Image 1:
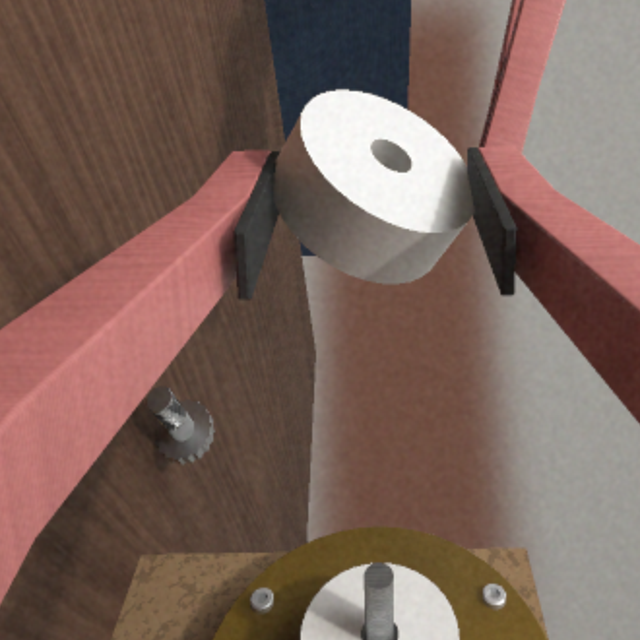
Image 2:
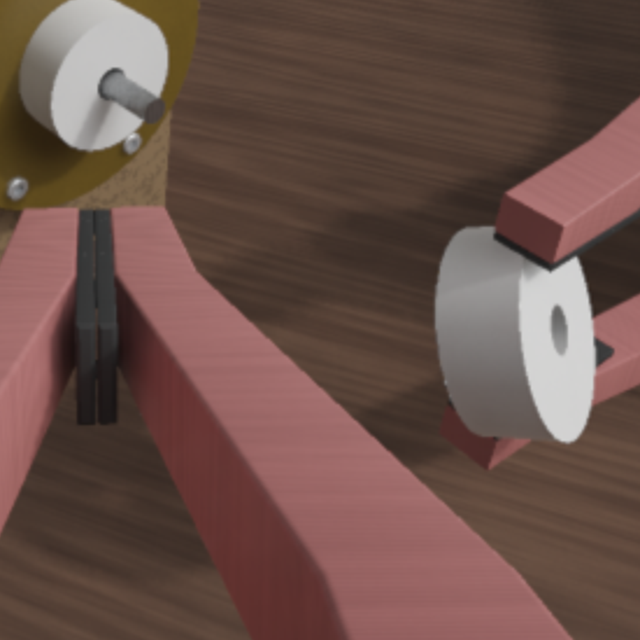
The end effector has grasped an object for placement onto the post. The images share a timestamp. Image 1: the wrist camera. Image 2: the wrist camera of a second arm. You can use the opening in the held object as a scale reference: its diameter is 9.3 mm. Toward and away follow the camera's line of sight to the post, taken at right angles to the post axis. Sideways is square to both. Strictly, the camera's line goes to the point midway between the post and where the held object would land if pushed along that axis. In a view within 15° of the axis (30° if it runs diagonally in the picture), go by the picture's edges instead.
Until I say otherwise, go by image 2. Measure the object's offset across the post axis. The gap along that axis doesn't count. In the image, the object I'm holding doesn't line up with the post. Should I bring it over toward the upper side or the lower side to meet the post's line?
upper

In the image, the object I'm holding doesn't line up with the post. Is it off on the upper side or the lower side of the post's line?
lower

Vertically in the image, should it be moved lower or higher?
Higher

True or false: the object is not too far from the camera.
False

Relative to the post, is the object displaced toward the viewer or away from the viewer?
Away from the viewer

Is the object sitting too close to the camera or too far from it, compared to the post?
Too far

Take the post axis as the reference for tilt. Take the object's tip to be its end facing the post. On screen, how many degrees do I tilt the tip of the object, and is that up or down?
32.6°, up
